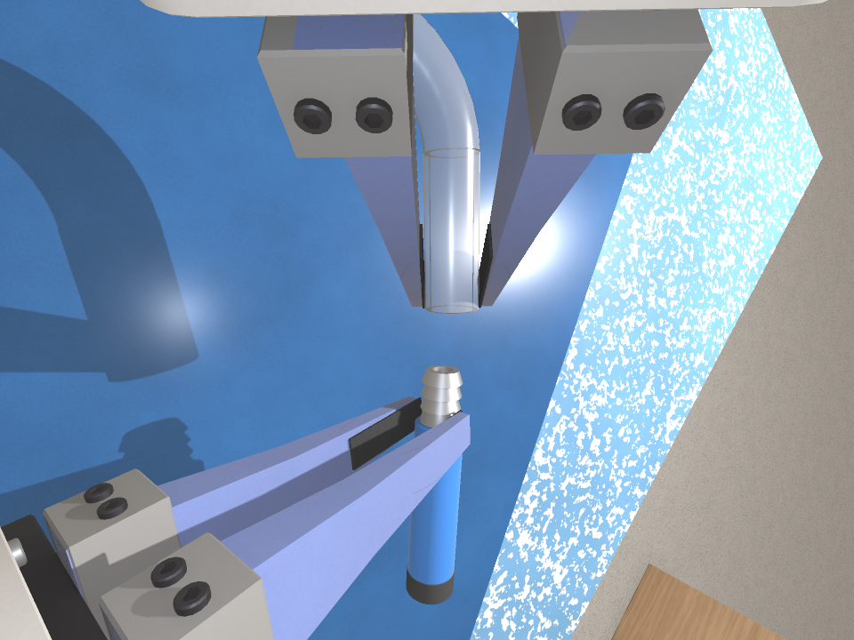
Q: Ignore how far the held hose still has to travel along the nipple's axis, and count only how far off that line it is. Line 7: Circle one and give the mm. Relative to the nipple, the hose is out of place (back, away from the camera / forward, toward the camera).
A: Back, away from the camera, 3.0 mm
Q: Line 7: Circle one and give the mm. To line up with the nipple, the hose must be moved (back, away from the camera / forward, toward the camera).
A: Forward, toward the camera, 3.0 mm
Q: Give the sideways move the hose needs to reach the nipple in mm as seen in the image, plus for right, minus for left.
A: -1.6 mm
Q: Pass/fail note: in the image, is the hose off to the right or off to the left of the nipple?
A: Off to the right
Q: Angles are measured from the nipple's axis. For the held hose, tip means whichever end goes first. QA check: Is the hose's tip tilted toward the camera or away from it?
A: The tip is tilted 2° away from the camera.
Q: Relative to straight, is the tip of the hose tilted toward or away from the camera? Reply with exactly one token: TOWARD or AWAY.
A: AWAY
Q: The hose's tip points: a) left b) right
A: b
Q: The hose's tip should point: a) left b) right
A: a
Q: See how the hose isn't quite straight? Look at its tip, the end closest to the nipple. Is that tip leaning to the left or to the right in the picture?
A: Right
